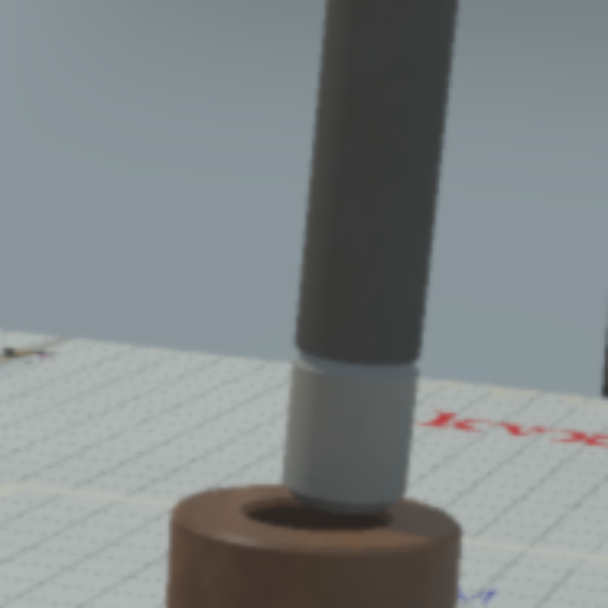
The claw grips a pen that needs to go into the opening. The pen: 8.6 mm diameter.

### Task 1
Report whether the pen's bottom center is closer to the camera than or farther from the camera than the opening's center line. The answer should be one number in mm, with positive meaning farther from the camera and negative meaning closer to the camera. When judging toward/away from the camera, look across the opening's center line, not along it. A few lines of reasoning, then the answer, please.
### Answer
Bottom at (342, 499), opening at (317, 514)
Gap along the axis ≈ 0.4 mm
Pushed straight in, it lands at (342, 505)
Its miss has a component of 10.9 px farther from the camera
Scale that way ≈ 3.13 px/mm
Offset = 10.9 / 3.13 = 3.5 mm
=> 3.5
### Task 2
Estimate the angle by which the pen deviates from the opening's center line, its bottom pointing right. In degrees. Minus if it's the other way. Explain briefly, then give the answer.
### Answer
Bottom at (342, 499)
30 mm back along its center line: (386, 58)
If it were straight, that would be at (371, 54)
The difference has a component of 15.7 px right
At about 15.26 px/mm, that's 15.7 / 15.26 = 1.0 mm
Its back end leans asin(1.0 / 30) = 2° that way, so its bottom points left
=> -2
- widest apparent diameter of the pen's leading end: 95 px
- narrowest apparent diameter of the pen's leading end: 26 px
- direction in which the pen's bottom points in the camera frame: [-0.11, 0.94, 0.32]
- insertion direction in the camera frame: [-0.07, 0.96, 0.26]
